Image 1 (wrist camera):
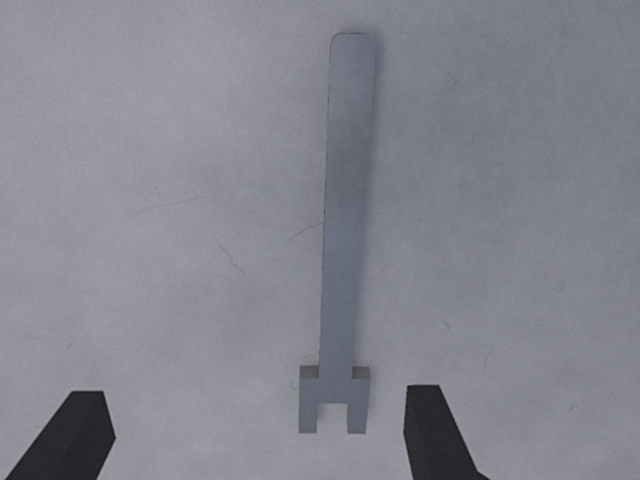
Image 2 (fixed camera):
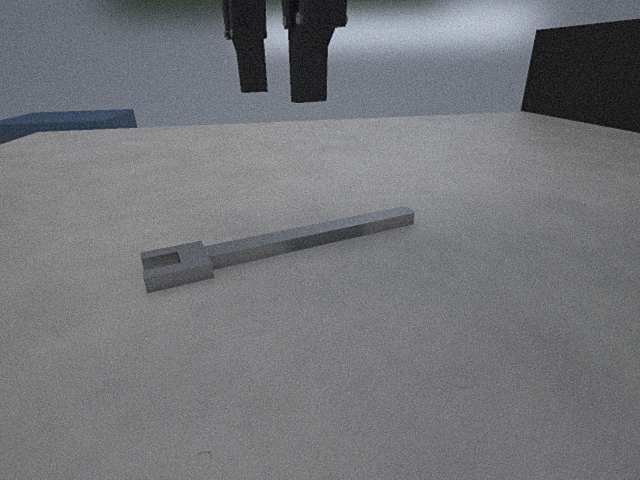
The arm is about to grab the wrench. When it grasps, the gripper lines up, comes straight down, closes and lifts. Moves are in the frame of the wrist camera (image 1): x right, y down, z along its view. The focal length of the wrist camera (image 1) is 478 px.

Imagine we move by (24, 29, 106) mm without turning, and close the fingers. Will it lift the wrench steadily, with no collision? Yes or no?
No
